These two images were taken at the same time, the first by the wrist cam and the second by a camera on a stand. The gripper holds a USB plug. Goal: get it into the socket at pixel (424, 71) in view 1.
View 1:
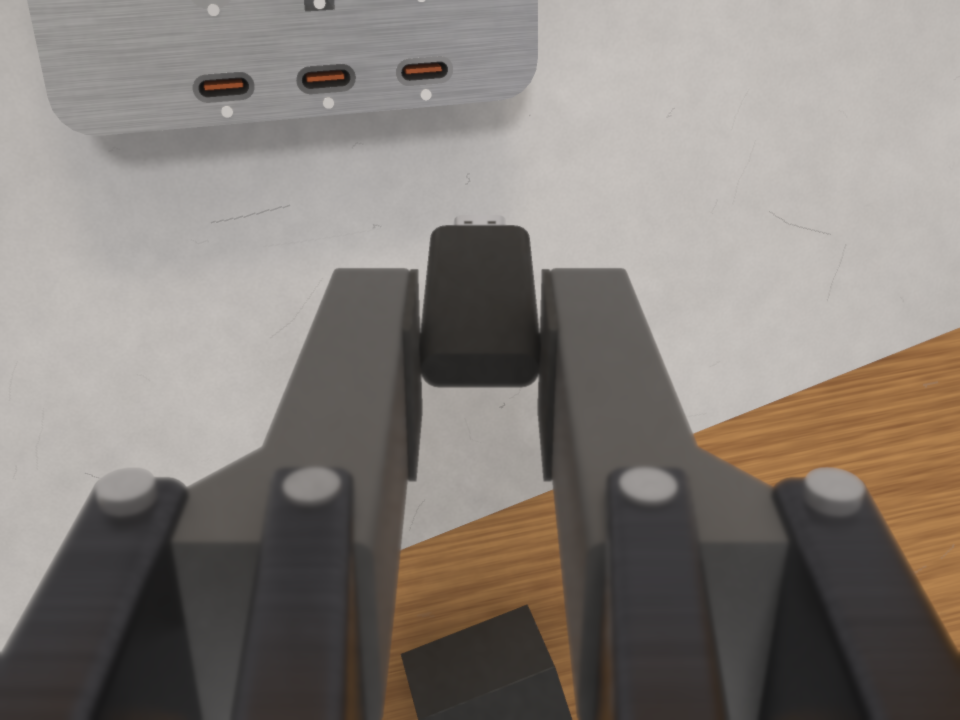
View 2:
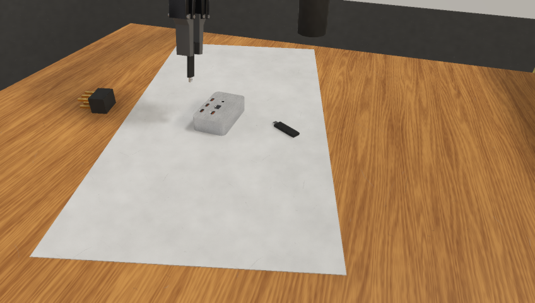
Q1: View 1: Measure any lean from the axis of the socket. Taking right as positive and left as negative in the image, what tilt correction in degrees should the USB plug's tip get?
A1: -14°
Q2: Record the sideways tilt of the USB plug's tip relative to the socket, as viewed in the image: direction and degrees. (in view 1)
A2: Right, 14°
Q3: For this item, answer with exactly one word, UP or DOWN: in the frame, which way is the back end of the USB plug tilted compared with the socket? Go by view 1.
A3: DOWN
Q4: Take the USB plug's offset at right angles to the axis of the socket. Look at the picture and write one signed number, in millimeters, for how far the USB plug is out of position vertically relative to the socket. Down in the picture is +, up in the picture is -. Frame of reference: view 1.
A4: +14 mm
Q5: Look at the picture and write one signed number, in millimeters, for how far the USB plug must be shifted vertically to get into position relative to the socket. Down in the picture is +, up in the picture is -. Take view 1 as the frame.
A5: -14 mm
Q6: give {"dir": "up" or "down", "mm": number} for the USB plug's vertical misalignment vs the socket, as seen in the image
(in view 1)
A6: {"dir": "down", "mm": 14}
